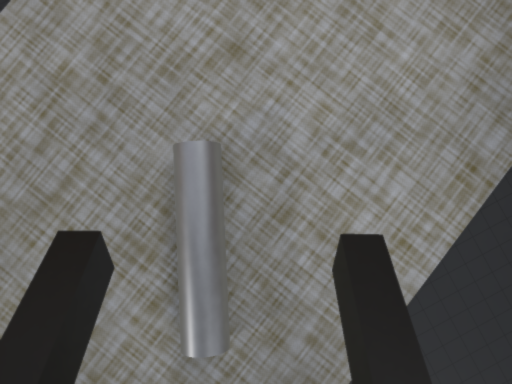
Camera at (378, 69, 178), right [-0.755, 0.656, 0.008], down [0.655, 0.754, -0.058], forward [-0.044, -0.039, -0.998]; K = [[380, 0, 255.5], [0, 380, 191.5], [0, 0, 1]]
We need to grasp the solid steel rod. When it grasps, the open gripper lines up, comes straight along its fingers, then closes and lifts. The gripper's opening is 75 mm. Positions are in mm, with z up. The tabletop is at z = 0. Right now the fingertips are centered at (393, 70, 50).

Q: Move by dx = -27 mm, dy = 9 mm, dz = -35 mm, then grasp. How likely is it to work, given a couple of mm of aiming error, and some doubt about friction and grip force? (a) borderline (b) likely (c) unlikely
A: c

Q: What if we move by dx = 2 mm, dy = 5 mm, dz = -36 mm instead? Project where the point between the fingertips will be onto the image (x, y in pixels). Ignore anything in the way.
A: (233, 252)

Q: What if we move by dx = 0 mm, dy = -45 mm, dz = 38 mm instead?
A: (84, 115)

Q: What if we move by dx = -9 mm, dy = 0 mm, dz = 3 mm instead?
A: (243, 229)
